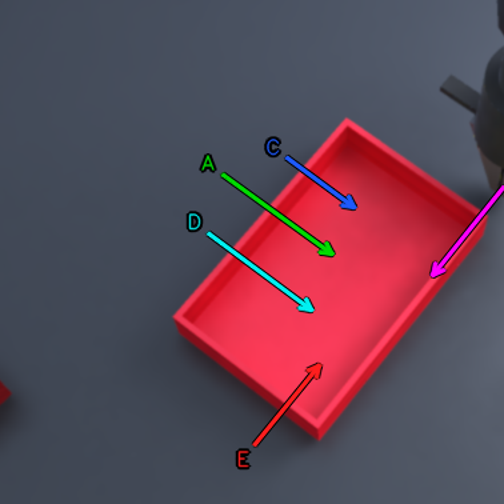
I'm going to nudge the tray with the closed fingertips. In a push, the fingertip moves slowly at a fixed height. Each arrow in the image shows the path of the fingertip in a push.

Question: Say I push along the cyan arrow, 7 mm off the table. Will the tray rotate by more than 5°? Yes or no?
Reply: Yes
